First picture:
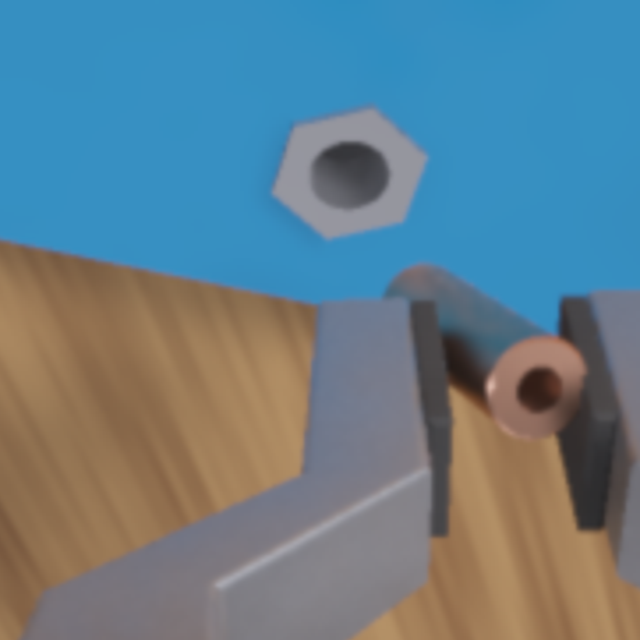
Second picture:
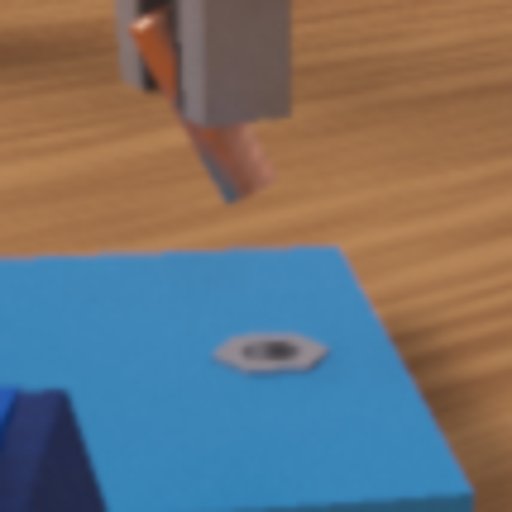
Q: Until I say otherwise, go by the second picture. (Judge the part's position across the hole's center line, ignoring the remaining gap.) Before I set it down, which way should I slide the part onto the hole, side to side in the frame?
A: Right
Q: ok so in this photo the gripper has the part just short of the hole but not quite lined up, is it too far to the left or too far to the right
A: too far to the left
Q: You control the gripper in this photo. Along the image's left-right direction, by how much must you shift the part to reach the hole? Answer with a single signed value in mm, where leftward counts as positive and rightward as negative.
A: -2.3 mm
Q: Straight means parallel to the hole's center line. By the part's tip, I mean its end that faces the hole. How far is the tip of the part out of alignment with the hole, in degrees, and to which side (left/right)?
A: 27 degrees, right
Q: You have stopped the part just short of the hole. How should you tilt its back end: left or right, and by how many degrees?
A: Right, 27°
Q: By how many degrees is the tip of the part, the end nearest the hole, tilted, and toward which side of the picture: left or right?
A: 27° to the right
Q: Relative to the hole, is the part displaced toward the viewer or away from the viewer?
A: Away from the viewer
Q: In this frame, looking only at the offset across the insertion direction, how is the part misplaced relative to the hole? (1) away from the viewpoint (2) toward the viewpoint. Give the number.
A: 1
